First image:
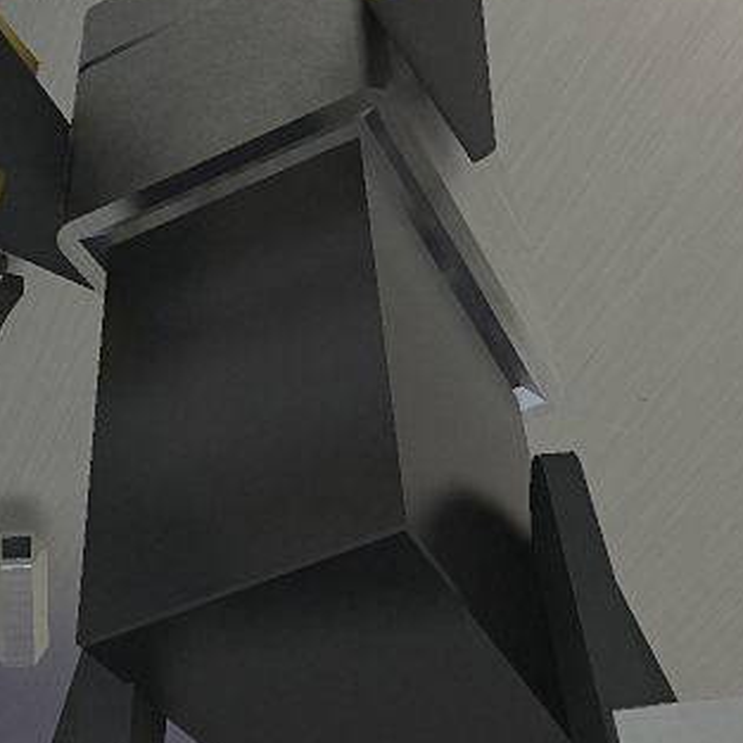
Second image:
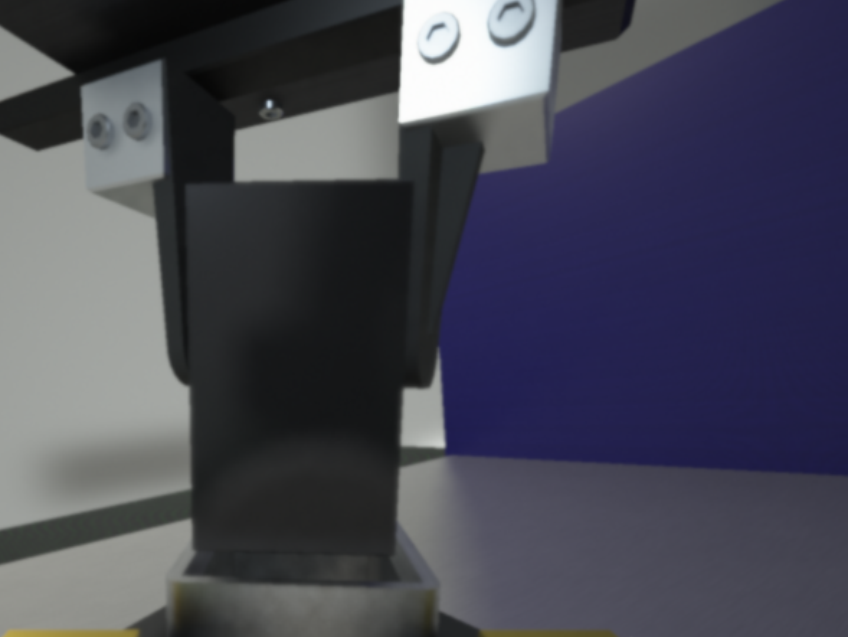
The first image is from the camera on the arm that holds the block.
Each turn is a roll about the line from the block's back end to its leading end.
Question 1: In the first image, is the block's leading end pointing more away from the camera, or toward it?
Away
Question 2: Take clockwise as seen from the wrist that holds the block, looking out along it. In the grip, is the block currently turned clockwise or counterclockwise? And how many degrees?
24° counterclockwise
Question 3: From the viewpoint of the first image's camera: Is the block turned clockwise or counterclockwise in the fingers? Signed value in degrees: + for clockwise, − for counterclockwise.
-24
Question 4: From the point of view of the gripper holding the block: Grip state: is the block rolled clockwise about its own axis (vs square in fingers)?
No
